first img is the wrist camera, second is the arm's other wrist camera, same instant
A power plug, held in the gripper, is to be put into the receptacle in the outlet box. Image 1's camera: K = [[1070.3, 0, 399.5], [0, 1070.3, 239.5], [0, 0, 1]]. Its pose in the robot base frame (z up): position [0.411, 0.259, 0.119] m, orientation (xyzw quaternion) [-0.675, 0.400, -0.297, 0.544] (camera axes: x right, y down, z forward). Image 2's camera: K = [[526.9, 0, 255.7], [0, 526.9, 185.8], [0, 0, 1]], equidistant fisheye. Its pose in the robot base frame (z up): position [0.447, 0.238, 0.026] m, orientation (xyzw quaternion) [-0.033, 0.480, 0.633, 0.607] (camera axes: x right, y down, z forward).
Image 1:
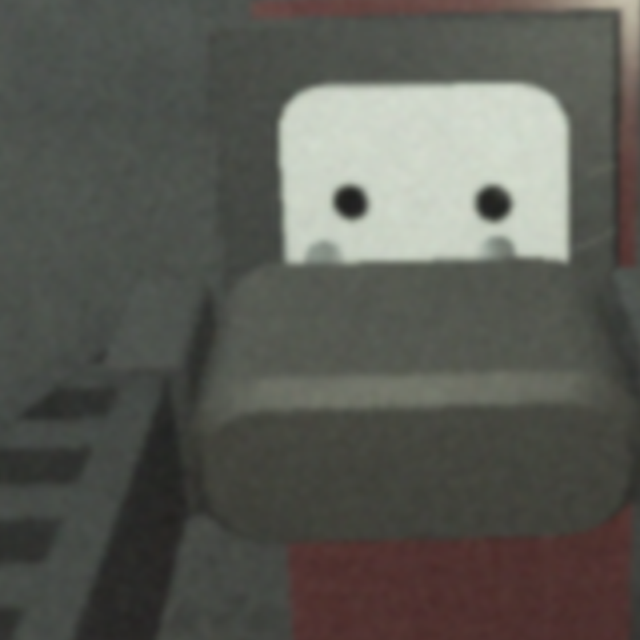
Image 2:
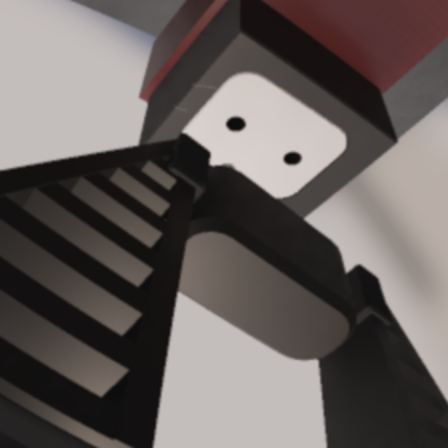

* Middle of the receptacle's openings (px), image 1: (420, 203)
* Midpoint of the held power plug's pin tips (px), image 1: (410, 253)
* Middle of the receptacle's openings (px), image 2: (265, 141)
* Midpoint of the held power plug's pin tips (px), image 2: (260, 195)
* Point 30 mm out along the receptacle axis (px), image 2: (269, 229)
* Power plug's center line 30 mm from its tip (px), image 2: (262, 274)
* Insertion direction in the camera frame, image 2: [-0.02, -0.70, 0.71]
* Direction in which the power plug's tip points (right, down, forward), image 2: [0.00, -0.45, 0.89]
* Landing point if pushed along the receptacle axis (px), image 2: (257, 133)
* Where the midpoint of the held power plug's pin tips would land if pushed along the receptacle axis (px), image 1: (445, 211)
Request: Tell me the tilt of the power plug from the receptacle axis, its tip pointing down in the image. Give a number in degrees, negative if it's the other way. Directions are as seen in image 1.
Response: -13
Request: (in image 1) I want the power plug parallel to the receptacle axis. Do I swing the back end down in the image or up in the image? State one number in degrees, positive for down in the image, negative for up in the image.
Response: -13
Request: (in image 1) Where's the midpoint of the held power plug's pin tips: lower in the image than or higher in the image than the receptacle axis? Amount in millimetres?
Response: Lower, 0.9 mm
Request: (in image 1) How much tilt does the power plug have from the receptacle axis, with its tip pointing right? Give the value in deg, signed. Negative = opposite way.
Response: -12
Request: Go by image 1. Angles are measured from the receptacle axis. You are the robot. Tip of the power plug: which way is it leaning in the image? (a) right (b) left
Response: b
